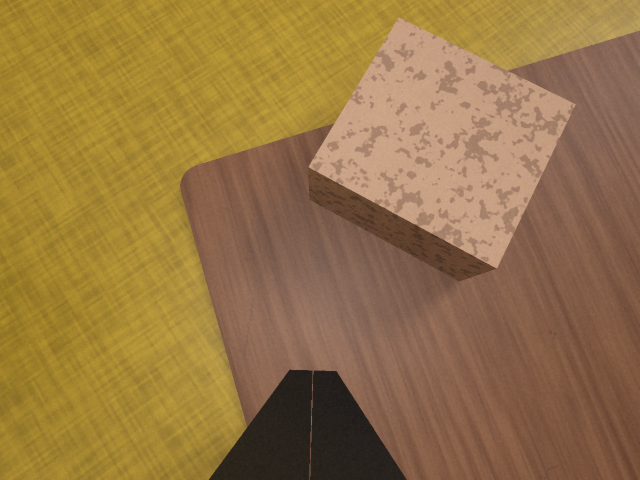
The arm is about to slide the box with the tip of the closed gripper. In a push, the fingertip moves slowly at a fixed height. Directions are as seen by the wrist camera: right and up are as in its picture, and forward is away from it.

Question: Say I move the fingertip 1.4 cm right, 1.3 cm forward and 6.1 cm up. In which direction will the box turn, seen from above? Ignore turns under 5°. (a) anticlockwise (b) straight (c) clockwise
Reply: c

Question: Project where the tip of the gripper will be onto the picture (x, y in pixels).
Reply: (357, 167)

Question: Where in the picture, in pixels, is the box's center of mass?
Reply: (430, 156)

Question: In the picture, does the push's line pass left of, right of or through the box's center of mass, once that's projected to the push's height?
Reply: Left of it

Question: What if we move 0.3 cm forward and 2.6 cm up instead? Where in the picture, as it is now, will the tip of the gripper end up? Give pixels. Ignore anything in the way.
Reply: (312, 285)
